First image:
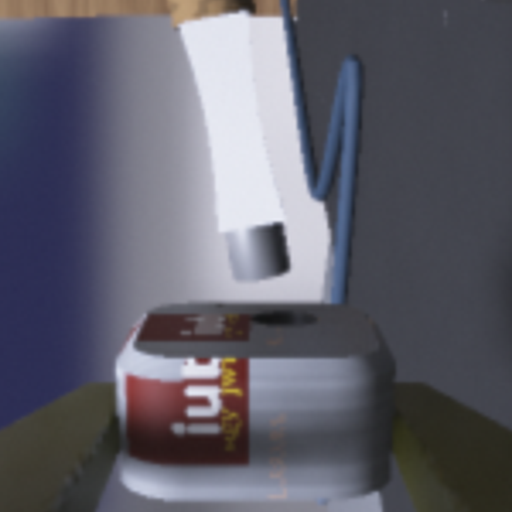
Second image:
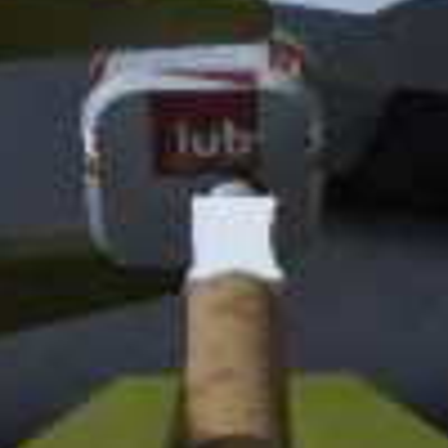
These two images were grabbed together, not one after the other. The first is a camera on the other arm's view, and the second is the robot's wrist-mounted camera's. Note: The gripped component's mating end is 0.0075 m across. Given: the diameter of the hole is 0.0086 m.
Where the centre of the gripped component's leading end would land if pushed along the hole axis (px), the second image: (234, 184)
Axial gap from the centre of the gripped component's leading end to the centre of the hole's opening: 5.8 mm
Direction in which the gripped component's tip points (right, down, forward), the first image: [0.18, 0.93, 0.31]
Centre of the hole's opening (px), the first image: (284, 318)
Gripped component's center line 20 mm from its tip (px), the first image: (233, 118)
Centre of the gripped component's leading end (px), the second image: (234, 206)
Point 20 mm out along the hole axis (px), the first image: (285, 161)
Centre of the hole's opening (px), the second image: (238, 202)
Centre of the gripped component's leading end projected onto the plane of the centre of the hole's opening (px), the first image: (262, 319)

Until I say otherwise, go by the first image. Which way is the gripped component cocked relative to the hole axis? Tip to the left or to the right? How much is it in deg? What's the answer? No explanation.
10 deg right

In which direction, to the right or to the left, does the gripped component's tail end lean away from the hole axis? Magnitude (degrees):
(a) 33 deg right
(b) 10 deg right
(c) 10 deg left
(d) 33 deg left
c
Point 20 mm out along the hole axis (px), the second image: (239, 283)

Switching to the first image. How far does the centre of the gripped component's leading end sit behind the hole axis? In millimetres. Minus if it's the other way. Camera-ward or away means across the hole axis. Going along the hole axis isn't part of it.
-0.5
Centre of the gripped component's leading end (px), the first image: (262, 274)
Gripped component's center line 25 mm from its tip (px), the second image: (235, 283)
